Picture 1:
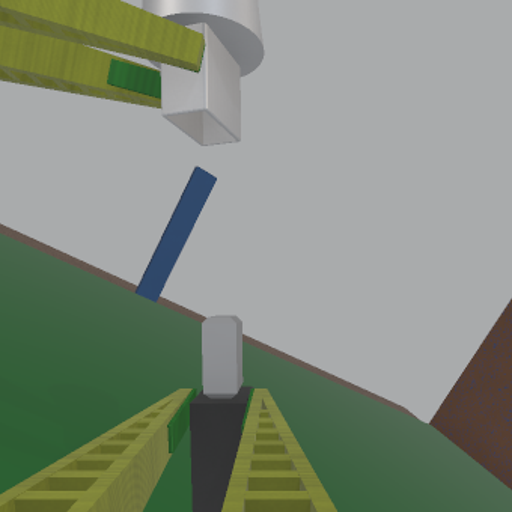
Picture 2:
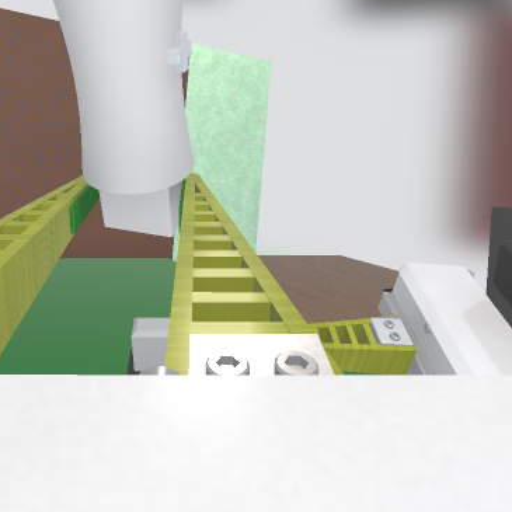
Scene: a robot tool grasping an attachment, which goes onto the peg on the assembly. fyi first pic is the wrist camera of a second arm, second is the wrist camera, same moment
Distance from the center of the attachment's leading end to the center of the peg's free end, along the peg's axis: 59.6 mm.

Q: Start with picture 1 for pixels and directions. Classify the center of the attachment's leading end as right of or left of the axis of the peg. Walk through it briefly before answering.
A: Leading end at (203, 129), peg at (223, 316)
Gap along the axis ≈ 59.6 mm
Pushed straight on, it lands at (207, 316)
Its miss has a component of 15.1 px left
Scale that way ≈ 2.99 px/mm
Offset = 15.1 / 2.99 = 5.1 mm
Final answer: Left
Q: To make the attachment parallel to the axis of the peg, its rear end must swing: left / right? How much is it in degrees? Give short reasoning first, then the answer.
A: Leading end at (203, 129)
30 mm back along its center line: (202, 30)
If it were straight, that would be at (201, 27)
The difference has a component of 0.6 px right
At about 3.23 px/mm, that's 0.6 / 3.23 = 0.2 mm
Its rear end leans asin(0.2 / 30) = 0° that way
Final answer: 0 degrees
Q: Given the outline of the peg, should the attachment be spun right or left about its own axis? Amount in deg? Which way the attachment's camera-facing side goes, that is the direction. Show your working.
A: Across its leading end, its midline runs from (182, 132) to (225, 126)
Matched to the peg, that would run from (179, 129) to (227, 129)
So it's rolled about 18° left
Final answer: 18 degrees right
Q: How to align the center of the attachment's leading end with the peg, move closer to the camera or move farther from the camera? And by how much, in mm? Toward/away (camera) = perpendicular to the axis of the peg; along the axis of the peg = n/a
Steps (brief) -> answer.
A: Picture 1: leading end at (203, 129), peg at (223, 316)
Picture 2: leading end at (145, 220), peg at (158, 324)
Let g be the gap along the axis, d the offset away from picture 1's camera, and s the offset to the right in picture 1
s ≈ -5.0 mm
In picture 1 it looks 59.7 mm out along the axis: 1.0 g + 0.02 d = 59.7
In picture 2 it looks -2.7 mm across the axis (right is positive): -1.0 d - 0.02 s = -2.7
Solving: g = 59.6 mm, d = 2.8 mm
Final answer: 2.8 mm closer
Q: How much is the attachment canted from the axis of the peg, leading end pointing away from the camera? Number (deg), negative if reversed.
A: -3
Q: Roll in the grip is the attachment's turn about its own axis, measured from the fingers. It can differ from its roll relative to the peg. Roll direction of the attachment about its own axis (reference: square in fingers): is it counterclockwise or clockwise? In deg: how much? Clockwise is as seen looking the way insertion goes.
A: 18 degrees clockwise
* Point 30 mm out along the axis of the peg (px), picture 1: (221, 223)
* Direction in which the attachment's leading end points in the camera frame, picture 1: [0.00, 0.99, 0.10]
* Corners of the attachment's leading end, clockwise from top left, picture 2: (121, 204), (186, 214), (172, 238), (103, 227)
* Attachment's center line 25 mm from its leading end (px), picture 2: (138, 161)
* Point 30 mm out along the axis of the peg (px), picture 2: (155, 271)
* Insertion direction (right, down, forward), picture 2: [-0.01, 0.89, 0.47]
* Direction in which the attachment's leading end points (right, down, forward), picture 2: [0.04, 0.88, 0.47]
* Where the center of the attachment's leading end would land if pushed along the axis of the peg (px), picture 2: (152, 333)
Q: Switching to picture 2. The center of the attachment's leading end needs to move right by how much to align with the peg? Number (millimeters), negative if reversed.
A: 2.8
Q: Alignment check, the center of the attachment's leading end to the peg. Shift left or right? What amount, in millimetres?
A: 2.8 mm right
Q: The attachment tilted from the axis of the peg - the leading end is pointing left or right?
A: Right
